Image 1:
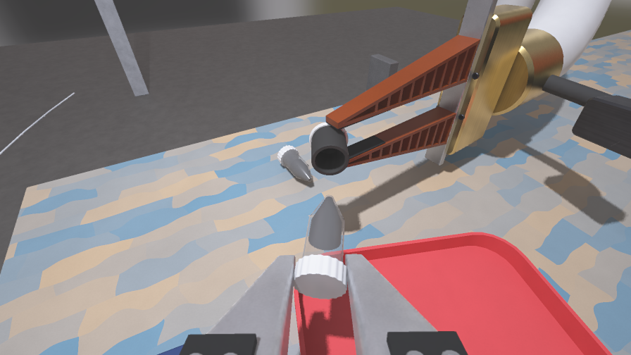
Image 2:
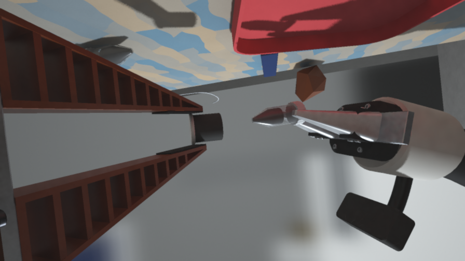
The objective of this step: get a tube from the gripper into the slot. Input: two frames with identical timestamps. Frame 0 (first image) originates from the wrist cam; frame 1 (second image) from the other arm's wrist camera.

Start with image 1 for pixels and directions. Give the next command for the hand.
Tilt the tube's back end 7° right and 3° towards the camera, pivoting on its tip. Move the tube 1.8 mm right and 2.5 mm towards the camera. Then guide it straight in.
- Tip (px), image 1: [329, 197]
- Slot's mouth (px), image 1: [330, 161]
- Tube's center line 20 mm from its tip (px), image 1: [325, 230]
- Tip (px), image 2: [252, 120]
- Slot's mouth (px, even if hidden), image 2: [220, 126]
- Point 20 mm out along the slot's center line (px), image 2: [244, 124]
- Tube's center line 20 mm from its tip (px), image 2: [273, 116]
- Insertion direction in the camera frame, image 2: [-0.97, 0.10, -0.22]
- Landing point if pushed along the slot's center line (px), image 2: [219, 123]
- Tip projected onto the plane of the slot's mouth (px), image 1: [327, 164]
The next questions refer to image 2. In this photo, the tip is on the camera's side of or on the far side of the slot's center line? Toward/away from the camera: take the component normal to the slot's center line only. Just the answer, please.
Far side
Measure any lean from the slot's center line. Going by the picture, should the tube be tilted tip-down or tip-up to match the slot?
tip-up
